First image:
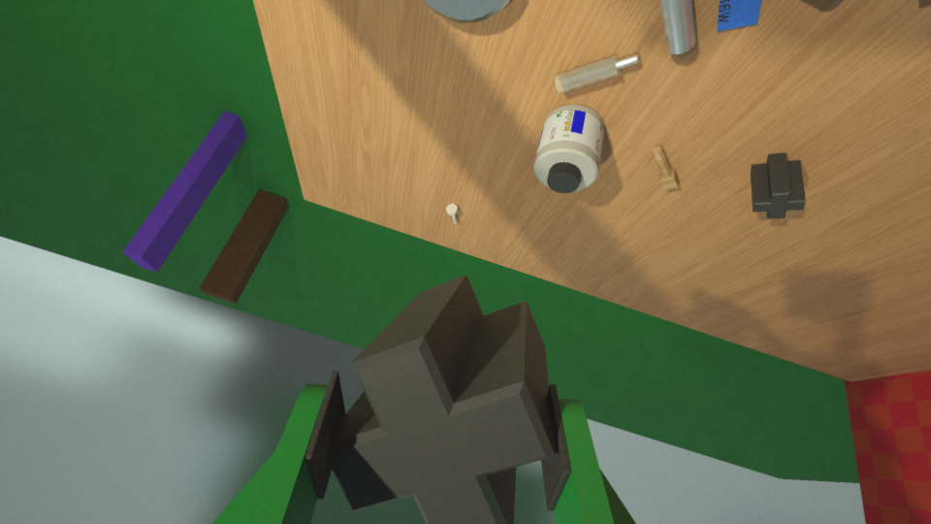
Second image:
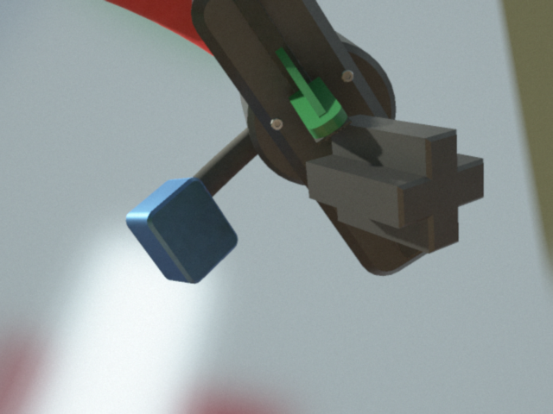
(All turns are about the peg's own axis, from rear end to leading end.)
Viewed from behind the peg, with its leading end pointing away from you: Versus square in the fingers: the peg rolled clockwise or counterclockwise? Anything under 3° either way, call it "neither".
counterclockwise

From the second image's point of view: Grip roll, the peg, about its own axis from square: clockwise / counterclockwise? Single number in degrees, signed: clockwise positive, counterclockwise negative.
27

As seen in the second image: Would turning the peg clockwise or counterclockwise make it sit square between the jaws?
counterclockwise
